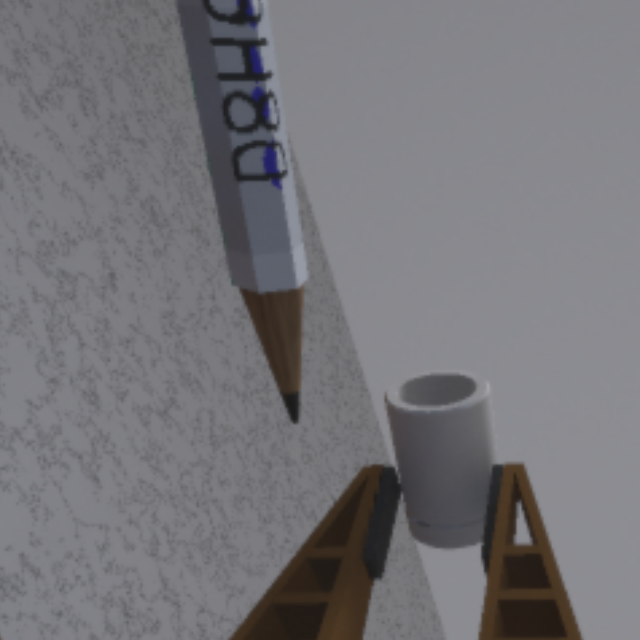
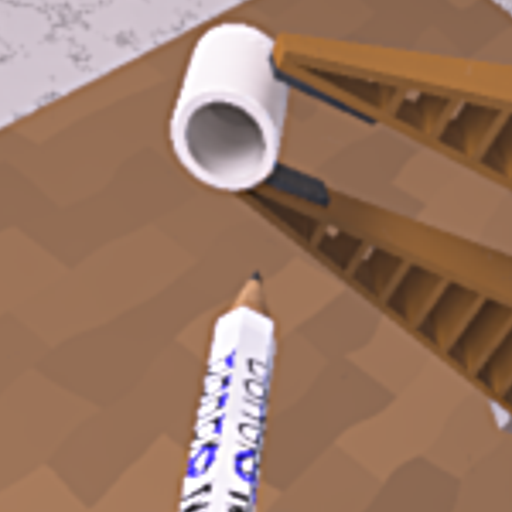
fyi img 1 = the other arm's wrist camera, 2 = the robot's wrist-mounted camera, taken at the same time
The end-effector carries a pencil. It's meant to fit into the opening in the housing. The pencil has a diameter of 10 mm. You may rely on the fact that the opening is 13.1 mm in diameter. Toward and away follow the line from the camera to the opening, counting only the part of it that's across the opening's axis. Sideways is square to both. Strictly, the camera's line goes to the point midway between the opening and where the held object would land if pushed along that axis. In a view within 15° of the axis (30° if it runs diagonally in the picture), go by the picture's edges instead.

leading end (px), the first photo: (295, 422)
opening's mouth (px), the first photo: (437, 389)
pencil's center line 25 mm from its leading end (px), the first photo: (265, 252)
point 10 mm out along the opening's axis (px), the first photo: (428, 330)
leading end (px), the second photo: (256, 274)
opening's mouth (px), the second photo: (225, 141)
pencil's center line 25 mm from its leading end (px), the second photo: (245, 346)
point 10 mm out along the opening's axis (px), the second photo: (218, 170)
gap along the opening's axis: 1.5 mm
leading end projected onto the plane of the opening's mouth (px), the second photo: (257, 269)
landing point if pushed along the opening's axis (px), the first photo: (297, 431)
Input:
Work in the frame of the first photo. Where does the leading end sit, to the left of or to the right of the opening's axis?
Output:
left
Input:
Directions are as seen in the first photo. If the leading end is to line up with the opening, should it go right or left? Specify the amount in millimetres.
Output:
22.1 mm right
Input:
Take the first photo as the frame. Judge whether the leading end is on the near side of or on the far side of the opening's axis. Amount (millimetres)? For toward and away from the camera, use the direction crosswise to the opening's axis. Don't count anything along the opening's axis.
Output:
7.9 mm to the near side
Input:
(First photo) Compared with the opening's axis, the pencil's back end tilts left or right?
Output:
right
